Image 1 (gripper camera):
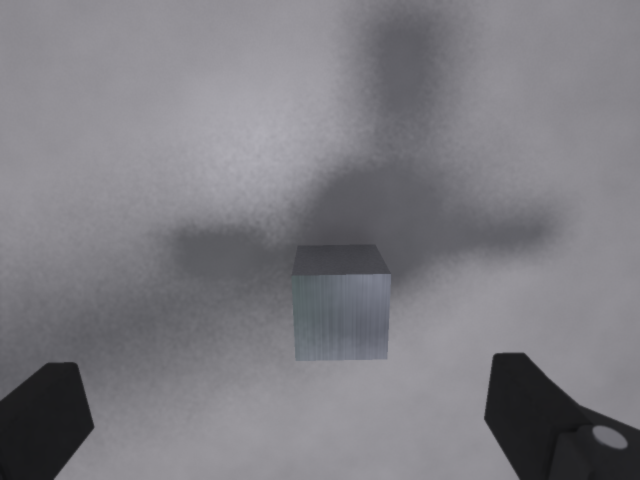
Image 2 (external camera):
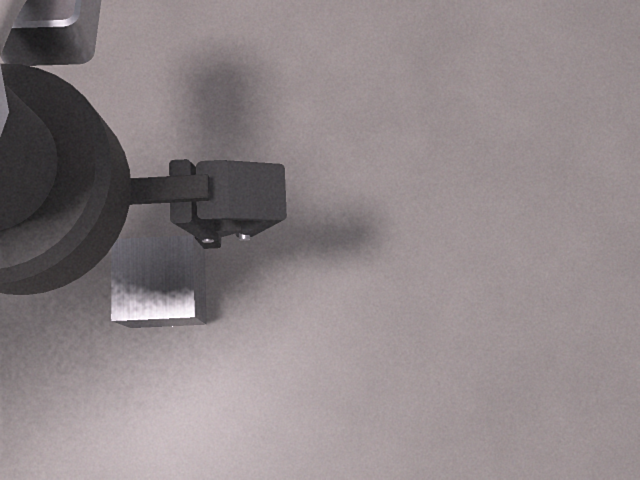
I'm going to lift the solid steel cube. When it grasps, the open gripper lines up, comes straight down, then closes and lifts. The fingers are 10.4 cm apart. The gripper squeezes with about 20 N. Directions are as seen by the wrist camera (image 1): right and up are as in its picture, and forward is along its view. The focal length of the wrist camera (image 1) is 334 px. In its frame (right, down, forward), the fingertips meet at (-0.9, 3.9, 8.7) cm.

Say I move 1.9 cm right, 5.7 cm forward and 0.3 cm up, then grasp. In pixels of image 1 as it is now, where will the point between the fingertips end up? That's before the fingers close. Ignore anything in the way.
(345, 325)

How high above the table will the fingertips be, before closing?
4.5 cm

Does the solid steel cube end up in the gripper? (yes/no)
no

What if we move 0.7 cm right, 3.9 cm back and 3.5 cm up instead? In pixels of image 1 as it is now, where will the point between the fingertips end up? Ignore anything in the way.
(310, 274)

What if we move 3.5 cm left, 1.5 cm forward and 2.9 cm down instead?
(176, 463)

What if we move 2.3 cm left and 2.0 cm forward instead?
(222, 363)

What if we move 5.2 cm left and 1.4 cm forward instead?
(119, 370)
